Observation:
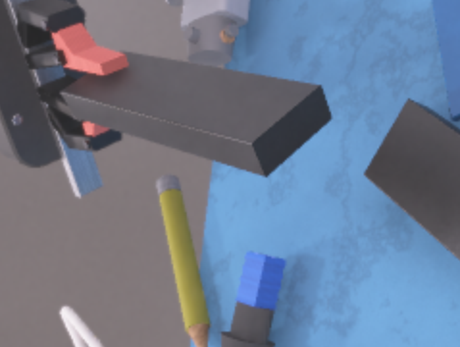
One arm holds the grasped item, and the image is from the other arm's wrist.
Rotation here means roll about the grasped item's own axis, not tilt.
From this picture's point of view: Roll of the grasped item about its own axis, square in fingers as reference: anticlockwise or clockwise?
Anticlockwise
